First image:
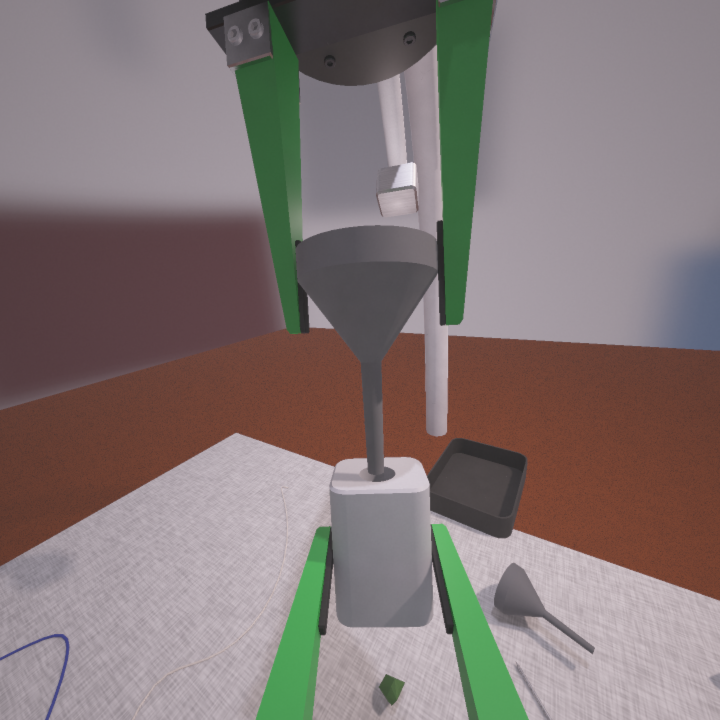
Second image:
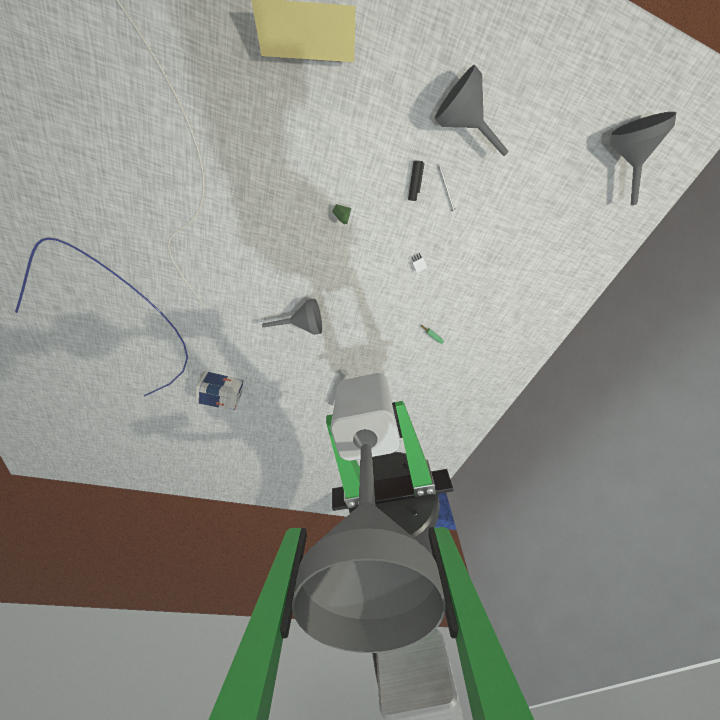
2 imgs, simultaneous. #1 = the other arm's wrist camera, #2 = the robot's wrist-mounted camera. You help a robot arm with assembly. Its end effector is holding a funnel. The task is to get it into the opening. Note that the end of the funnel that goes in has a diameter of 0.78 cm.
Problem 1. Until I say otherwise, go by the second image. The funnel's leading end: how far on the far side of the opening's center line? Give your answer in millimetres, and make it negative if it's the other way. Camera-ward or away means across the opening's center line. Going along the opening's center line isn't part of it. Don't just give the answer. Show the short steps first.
The second image: leading end at [366, 448], opening at [365, 439]
The first image: leading end at [375, 471], opening at [377, 473]
Let g be the gap along the axis, d the offset away from the second image's camera, and s the offset to the right in the second image
s ≈ 0.4 mm
In the second image it looks 5.0 mm out along the axis: 0.6 g + 0.8 d = 5.0
In the first image it looks 0.8 mm out along the axis: 0.91 g - 0.4 d - 0.09 s = 0.8
Solving: g = 2.8 mm, d = 4.2 mm
So: 4.2
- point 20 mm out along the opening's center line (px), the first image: [374, 423]
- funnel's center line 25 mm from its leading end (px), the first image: [373, 406]
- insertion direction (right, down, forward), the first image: [0.05, 1.00, 0.06]
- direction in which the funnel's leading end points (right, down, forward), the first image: [0.05, 1.00, 0.06]
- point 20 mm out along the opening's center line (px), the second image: [365, 463]
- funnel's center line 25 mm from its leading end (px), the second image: [366, 480]
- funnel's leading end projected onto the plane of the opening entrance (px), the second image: [366, 445]
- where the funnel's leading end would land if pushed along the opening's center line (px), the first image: [376, 478]
